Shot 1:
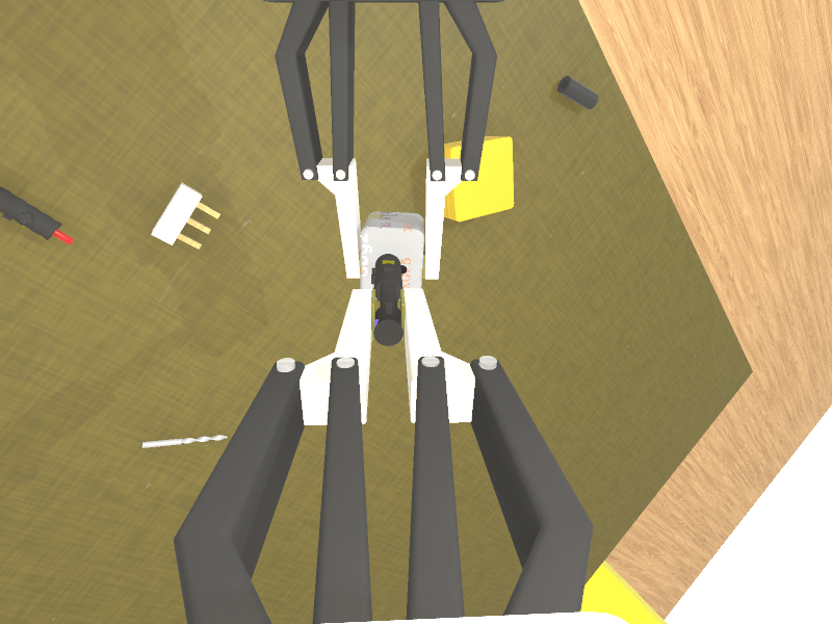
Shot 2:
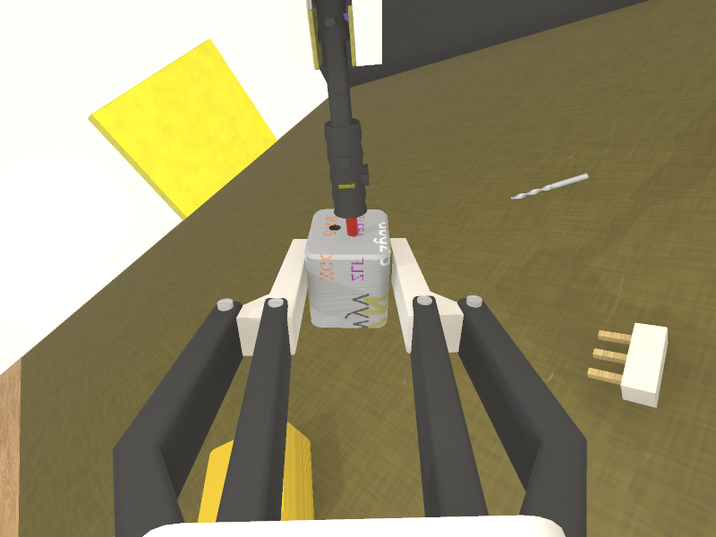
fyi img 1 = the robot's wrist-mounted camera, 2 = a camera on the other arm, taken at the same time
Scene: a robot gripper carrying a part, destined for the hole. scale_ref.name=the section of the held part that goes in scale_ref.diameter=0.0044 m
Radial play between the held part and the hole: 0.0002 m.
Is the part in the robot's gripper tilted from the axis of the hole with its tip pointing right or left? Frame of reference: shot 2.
Right
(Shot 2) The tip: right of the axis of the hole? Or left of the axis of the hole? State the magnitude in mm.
Right, 6.9 mm
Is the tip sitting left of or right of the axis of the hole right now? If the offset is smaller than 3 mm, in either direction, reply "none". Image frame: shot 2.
Right
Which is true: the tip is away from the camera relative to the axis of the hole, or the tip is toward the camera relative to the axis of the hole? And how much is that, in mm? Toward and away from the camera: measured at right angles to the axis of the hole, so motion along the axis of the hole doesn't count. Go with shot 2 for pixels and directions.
Toward, 5.6 mm
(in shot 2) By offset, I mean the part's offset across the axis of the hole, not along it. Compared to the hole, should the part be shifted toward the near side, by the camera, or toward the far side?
Toward the far side, 5.6 mm.
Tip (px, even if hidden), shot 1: (388, 259)
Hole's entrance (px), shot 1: (402, 269)
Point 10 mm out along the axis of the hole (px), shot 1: (401, 276)
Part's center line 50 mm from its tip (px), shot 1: (388, 300)
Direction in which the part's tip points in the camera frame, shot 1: [-0.05, -0.43, 0.90]
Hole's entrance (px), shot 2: (334, 227)
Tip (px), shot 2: (352, 233)
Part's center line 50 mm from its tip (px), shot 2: (339, 94)
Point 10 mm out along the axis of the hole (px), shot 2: (333, 204)
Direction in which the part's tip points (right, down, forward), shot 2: [0.08, 0.82, 0.56]
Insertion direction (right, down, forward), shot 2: [0.01, 0.82, 0.57]
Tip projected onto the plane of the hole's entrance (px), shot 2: (352, 234)
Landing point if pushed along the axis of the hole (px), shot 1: (388, 259)
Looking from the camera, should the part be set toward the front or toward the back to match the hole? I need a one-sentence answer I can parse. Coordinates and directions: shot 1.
It should be set toward the back.
